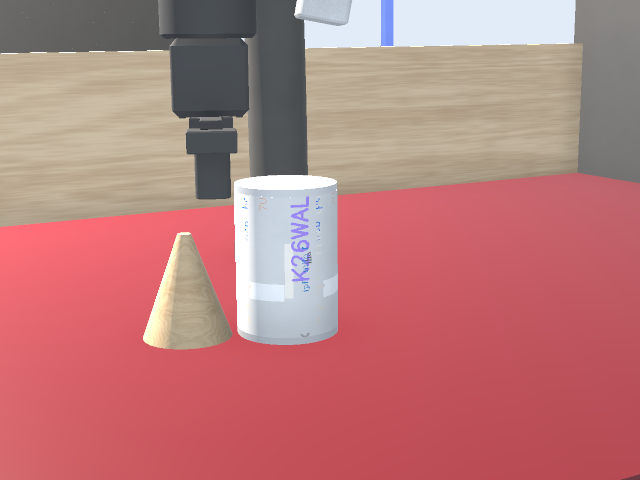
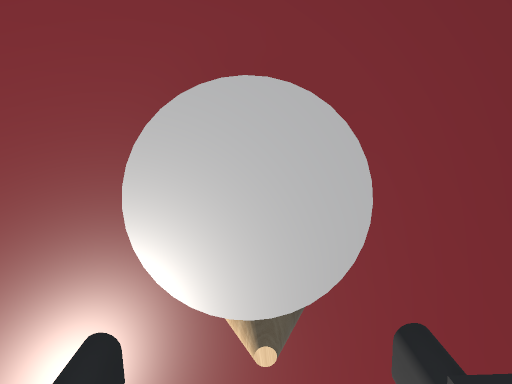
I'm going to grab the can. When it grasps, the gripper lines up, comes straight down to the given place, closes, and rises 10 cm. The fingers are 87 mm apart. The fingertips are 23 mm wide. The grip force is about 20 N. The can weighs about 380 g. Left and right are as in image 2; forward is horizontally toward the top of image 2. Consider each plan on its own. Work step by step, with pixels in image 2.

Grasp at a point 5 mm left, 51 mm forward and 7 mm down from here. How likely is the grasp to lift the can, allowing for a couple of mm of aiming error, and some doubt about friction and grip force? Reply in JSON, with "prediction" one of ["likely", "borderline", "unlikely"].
Open fingertips: (105, 204) and (380, 196)
Their height above the table: 102 mm
Way in: clear.
The fingers overlap it by 8 mm from their tips.
Width at the pads: 73 mm
Once gripped, the pads press on it head-on.
Weight: about 380 g
Center of mass: (248, 177), 1 mm horizontally from the middle of where it's gripped
The pads can hold that.
Answer: {"prediction": "likely"}

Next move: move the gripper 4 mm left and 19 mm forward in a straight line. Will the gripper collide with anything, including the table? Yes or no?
Path of the gripper's tip: (258, 359) to (246, 305)
Height above the table: 108 mm to 108 mm
Nothing is in the way.
Answer: No

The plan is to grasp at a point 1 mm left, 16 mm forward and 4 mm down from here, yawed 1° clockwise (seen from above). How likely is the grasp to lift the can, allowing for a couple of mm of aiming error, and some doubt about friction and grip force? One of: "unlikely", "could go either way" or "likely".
Open fingertips: (122, 311) and (388, 305)
Their height above the table: 105 mm
Way in: clear.
The fingers overlap it by 5 mm from their tips.
They meet a corner or a slope.
That's too steep for friction to hold.
Answer: unlikely

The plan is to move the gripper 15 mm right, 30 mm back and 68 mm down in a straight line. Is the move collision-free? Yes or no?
Path of the gripper's tip: (258, 359) to (285, 329)
Height above the table: 108 mm to 40 mm
Nothing is in the way.
Answer: Yes

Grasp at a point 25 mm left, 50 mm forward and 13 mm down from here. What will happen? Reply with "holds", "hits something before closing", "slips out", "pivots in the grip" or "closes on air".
Open fingertips: (52, 205) and (313, 197)
Their height above the table: 95 mm
Way in: a finger hits the can at (326, 235).
Answer: hits something before closing

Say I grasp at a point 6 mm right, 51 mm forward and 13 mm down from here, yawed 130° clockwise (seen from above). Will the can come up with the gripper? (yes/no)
Open fingertips: (195, 293) and (360, 93)
Their height above the table: 95 mm
Way in: clear.
The fingers overlap it by 15 mm from their tips.
Width at the pads: 73 mm
Once gripped, the pads press on it about 5° from head-on.
Weight: about 380 g
Center of mass: (248, 177), 7 mm horizontally from the middle of where it's gripped
The pads can hold that.
Answer: yes
